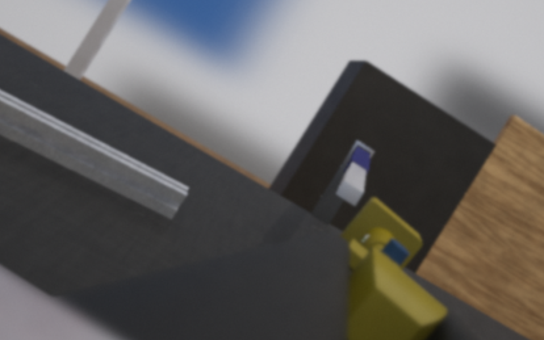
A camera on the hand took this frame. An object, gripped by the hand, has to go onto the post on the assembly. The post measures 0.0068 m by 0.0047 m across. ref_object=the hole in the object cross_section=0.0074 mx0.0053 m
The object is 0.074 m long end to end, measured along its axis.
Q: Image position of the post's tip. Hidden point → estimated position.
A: (349, 193)
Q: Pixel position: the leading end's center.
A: (379, 237)
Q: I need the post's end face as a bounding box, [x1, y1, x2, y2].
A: [335, 180, 363, 206]
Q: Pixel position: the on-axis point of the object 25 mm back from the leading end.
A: (379, 257)
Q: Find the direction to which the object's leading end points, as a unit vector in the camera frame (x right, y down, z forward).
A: [0.01, 0.04, 1.00]
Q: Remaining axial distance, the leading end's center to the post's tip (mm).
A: Unclear when looking along the axis: roughly 0 to 4 mm. A side view would help.
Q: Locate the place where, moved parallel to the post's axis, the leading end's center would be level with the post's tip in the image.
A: (379, 236)
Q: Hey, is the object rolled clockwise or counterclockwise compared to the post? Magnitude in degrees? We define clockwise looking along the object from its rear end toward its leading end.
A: 8° clockwise
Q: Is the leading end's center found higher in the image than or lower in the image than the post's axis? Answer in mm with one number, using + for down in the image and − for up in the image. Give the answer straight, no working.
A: 13
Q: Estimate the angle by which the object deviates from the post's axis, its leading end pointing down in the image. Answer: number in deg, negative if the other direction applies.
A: 2
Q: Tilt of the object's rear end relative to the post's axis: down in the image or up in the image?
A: Up
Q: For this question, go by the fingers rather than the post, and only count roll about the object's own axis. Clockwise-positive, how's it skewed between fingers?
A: +8°
